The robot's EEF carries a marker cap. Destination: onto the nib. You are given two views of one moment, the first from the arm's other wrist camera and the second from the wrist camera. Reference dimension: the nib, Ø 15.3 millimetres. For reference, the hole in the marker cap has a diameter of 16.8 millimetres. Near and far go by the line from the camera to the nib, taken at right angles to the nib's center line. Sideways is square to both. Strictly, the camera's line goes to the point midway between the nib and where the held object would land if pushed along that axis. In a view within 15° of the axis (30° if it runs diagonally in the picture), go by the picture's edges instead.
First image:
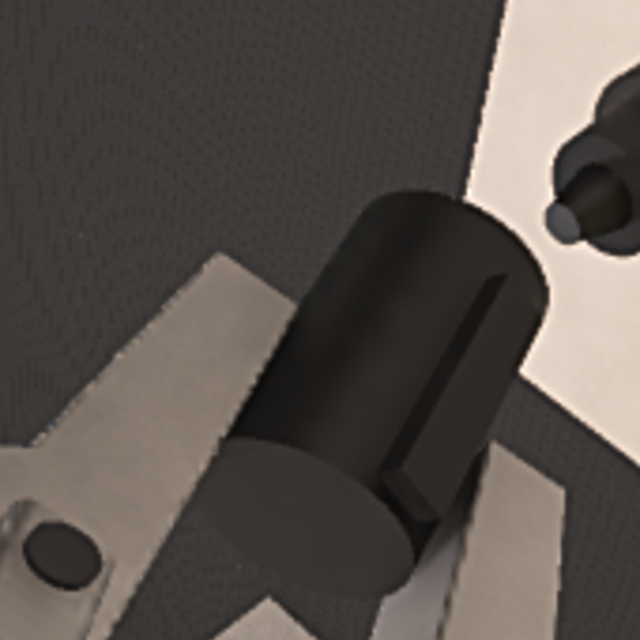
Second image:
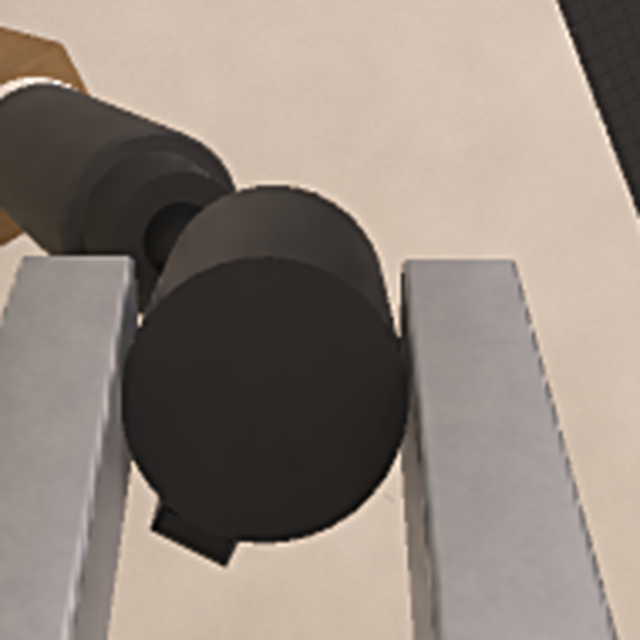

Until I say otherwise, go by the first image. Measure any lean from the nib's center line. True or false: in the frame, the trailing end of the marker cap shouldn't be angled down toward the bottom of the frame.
True

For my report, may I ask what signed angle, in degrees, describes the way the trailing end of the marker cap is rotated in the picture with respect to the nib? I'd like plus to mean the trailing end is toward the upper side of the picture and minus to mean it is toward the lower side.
-21°

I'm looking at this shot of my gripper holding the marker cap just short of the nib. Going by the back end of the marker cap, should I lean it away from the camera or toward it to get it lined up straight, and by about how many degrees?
Away from the camera, 4°

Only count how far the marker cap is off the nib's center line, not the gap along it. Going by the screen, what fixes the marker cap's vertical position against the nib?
Bring it lower

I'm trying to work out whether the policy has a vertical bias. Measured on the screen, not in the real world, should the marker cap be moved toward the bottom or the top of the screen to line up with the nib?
Bottom
